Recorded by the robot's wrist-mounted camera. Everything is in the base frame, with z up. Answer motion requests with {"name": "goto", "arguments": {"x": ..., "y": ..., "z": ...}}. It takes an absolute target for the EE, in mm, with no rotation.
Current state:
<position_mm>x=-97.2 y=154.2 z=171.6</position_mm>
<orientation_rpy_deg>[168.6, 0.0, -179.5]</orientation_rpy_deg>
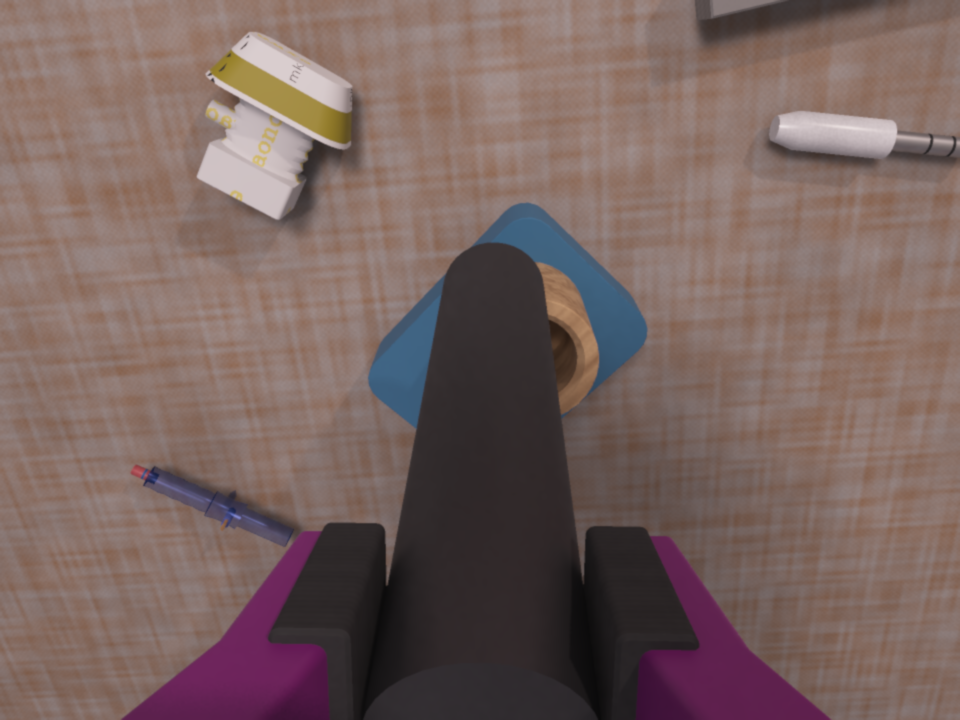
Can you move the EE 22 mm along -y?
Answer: {"name": "goto", "arguments": {"x": -97.2, "y": 132.2, "z": 171.6}}
